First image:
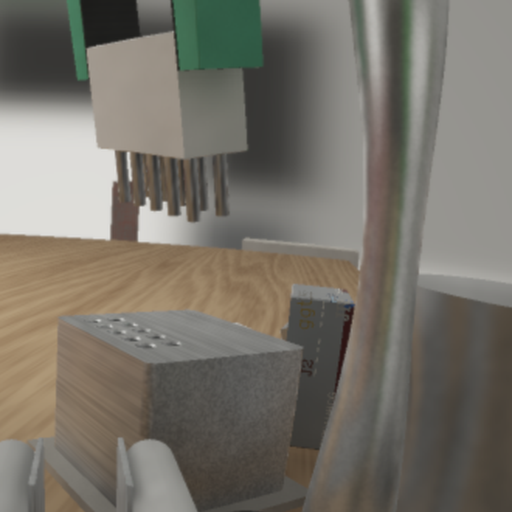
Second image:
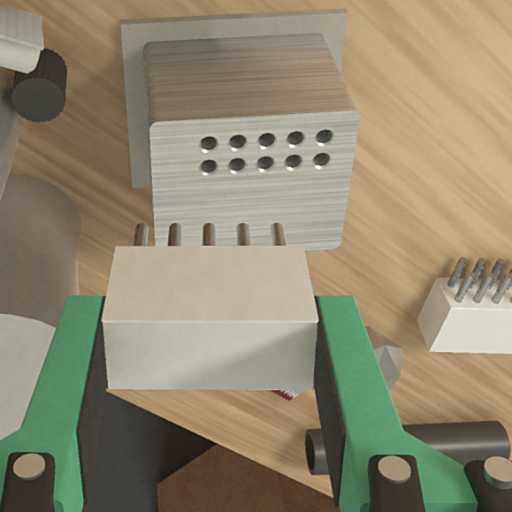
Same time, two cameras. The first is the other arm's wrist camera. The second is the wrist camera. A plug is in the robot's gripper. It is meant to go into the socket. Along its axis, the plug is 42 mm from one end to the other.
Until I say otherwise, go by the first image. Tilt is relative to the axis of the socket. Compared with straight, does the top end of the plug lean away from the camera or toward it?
toward
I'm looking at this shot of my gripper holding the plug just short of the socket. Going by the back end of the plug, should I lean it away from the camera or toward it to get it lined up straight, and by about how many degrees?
Away from the camera, 11°
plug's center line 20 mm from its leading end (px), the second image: (209, 291)
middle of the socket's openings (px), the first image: (129, 331)
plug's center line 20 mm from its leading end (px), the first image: (164, 127)
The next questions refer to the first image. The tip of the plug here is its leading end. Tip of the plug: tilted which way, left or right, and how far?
7° to the right
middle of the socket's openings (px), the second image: (266, 152)
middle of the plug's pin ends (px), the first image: (170, 207)
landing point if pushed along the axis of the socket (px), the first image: (161, 348)
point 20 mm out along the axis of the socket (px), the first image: (133, 261)
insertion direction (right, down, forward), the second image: [-0.08, -0.62, 0.78]
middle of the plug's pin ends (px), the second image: (209, 242)
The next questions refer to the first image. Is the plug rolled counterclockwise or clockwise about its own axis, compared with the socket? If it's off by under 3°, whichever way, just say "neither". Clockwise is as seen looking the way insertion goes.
neither
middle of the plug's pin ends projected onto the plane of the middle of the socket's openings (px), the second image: (195, 153)
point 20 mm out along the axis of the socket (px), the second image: (278, 199)
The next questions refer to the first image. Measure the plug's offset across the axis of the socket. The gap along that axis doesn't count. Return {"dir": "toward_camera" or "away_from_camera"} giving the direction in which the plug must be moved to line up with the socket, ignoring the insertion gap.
{"dir": "away_from_camera"}
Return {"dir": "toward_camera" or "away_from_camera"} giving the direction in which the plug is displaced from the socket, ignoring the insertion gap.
{"dir": "toward_camera"}
